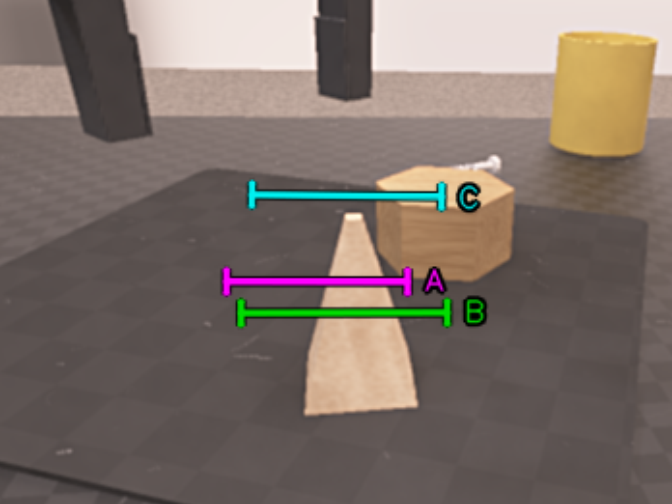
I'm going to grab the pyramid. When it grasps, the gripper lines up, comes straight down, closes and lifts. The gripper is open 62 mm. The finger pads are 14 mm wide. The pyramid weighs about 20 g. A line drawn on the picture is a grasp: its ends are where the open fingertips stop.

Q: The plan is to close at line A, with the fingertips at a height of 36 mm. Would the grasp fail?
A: No
